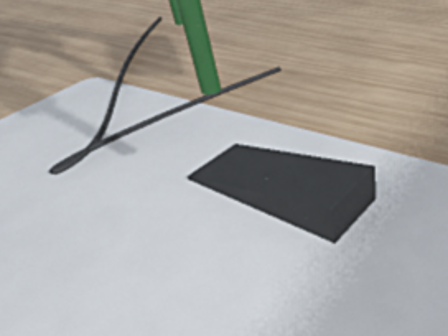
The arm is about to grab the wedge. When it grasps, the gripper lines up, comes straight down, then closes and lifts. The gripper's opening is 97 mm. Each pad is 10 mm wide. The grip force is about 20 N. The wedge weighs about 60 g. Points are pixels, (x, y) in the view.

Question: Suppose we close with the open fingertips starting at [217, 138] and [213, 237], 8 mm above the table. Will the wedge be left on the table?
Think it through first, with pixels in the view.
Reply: Way in: clear.
The fingers overlap it by 1 mm from their tips.
They meet a corner or a slope.
That's too steep for friction to hold.
Answer: Yes
